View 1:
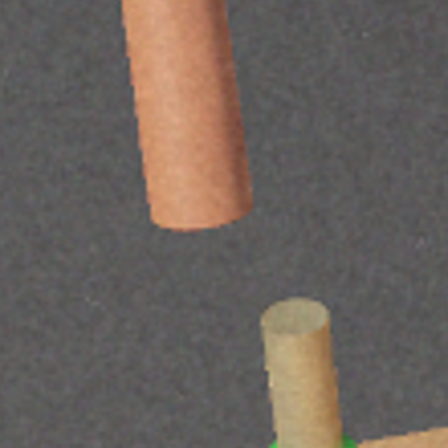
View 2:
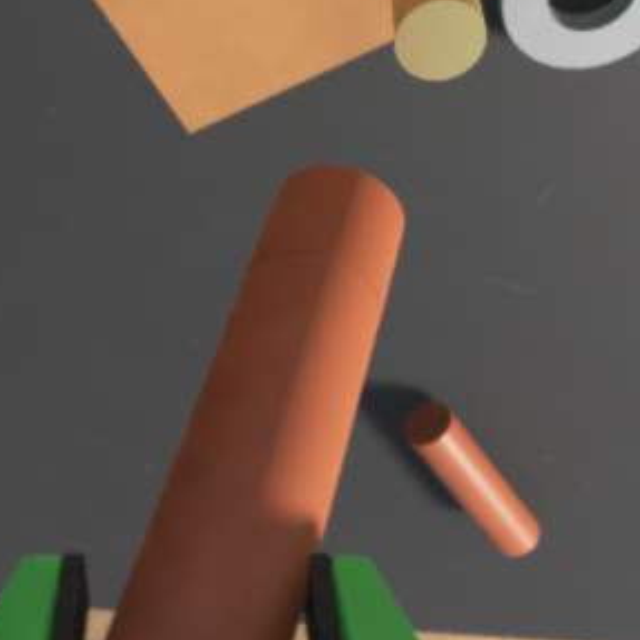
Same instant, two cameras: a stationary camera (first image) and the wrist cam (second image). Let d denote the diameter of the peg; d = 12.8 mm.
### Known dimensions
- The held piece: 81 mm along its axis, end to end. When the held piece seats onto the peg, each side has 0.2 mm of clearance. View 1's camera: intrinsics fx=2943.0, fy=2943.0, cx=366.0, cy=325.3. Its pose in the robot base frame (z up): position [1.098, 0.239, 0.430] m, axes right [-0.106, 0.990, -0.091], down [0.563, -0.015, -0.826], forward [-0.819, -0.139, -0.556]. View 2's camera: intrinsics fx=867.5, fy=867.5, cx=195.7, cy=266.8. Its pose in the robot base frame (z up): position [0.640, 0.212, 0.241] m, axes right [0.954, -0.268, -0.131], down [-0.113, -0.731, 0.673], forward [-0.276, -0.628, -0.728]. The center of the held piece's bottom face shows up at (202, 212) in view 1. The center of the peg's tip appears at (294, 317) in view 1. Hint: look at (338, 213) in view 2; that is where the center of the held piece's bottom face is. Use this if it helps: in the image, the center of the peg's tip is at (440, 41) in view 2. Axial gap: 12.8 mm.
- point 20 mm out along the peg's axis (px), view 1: (283, 228)
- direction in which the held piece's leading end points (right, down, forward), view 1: [0.11, 0.93, 0.36]
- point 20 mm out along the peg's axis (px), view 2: (451, 117)
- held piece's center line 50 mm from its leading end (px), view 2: (244, 502)
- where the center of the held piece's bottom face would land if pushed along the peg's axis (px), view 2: (339, 164)
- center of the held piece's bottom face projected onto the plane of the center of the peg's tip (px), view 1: (210, 268)
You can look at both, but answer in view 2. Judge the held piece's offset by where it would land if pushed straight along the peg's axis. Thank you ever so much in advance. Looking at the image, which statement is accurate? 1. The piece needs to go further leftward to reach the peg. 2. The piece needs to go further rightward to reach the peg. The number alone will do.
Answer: 2
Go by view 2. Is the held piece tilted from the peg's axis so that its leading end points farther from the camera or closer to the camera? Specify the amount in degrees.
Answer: closer, 4°
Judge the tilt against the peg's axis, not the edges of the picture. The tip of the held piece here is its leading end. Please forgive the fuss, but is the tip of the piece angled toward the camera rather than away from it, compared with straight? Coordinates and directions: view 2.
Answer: Yes
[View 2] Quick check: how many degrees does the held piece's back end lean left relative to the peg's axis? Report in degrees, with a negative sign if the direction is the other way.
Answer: 12
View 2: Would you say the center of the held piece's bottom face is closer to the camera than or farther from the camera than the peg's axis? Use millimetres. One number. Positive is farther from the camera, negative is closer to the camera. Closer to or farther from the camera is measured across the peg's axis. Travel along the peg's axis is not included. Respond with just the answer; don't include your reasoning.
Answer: 20.2
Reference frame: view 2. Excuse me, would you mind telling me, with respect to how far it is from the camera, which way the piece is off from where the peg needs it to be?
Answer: Too far from the camera
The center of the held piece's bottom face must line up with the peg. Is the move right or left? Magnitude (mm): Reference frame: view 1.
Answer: right, 14.7 mm
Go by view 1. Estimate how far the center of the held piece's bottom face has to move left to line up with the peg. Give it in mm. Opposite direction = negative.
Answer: -14.7
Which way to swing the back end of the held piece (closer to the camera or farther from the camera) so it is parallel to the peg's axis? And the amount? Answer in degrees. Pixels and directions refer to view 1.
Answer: closer, 13°
